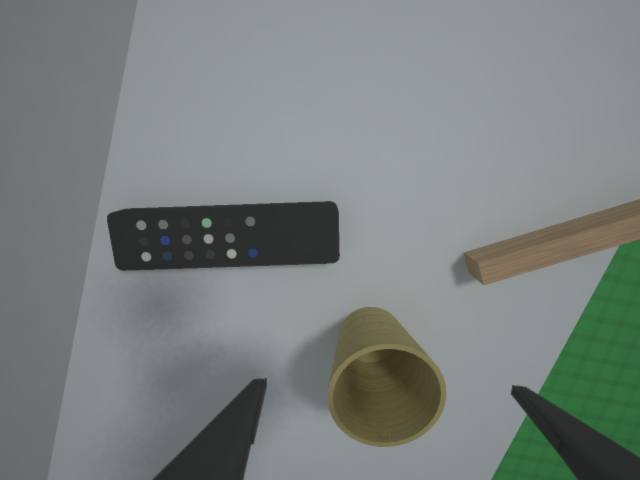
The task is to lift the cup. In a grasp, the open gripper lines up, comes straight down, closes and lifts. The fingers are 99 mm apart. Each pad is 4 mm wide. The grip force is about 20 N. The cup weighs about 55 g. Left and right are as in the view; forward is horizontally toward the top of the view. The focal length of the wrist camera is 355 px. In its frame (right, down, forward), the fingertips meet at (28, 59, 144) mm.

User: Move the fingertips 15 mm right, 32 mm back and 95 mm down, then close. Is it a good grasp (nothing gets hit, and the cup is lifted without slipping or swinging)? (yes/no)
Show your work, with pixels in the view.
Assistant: Open fingertips: (309, 336) and (453, 340)
Their height above the table: 53 mm
Way in: clear.
The fingers overlap it by 26 mm from their tips.
They meet a corner or a slope.
That's too steep for friction to hold.
Answer: no
